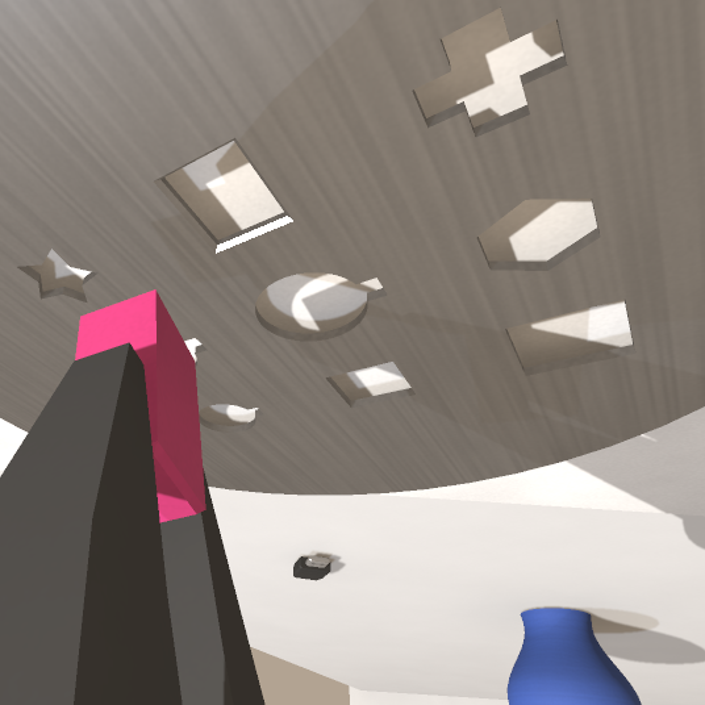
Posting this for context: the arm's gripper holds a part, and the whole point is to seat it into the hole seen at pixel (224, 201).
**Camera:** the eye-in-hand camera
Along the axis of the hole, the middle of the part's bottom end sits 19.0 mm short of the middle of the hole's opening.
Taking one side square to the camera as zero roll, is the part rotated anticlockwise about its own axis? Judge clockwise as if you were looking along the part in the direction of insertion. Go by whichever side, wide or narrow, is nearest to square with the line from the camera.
Yes
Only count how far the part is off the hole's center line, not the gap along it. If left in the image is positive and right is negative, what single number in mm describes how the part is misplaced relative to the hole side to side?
+9.9 mm
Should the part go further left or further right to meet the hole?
right
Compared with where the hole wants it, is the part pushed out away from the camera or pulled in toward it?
Pushed out
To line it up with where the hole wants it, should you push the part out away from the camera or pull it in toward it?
Pull in
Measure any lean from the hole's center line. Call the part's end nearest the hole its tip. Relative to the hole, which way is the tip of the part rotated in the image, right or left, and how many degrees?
Left, 7 degrees
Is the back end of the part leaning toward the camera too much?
Yes
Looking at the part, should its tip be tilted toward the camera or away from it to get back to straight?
toward
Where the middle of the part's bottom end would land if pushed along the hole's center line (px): (155, 242)
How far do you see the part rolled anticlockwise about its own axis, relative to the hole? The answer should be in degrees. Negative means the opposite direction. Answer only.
-13
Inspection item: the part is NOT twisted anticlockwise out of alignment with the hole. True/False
True
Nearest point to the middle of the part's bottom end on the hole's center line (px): (214, 299)
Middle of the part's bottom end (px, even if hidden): (139, 335)
